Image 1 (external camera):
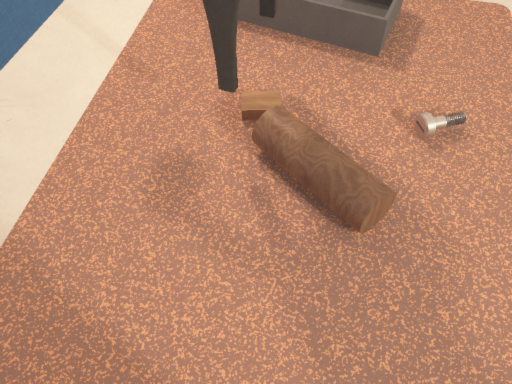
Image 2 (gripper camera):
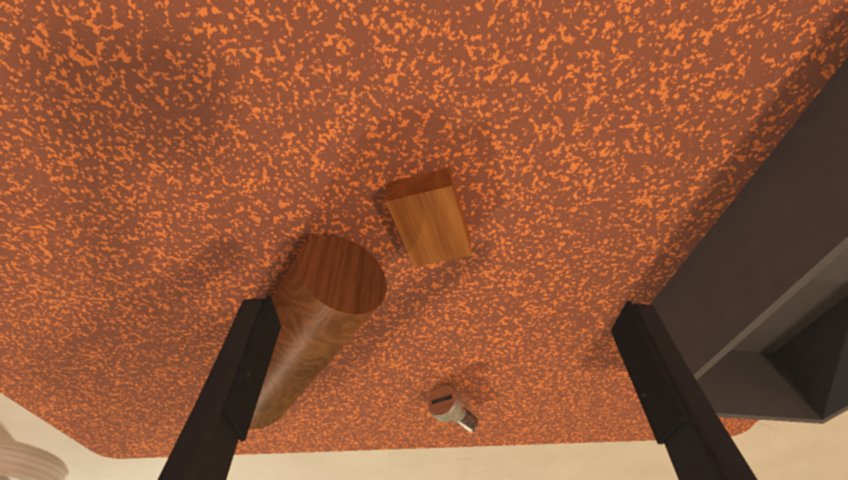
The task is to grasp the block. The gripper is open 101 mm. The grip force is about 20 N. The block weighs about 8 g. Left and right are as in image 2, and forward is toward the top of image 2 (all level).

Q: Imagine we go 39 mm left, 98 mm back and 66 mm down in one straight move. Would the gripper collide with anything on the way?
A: Yes.
